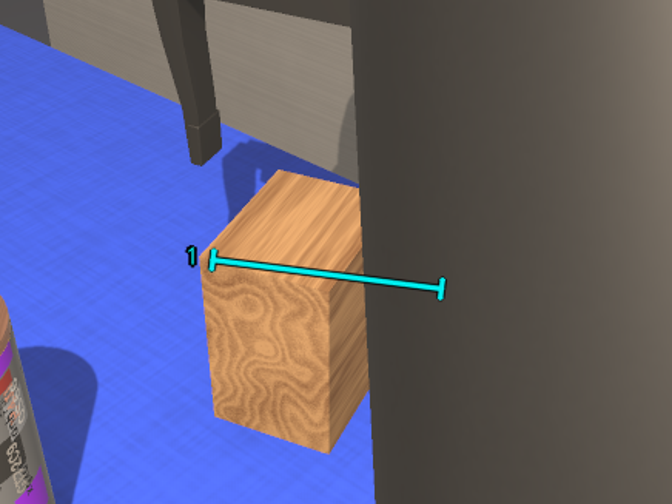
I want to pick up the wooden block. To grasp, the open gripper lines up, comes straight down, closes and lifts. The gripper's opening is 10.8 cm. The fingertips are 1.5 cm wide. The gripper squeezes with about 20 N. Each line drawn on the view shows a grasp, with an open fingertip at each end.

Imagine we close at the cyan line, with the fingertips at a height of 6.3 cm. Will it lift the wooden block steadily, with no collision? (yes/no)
yes
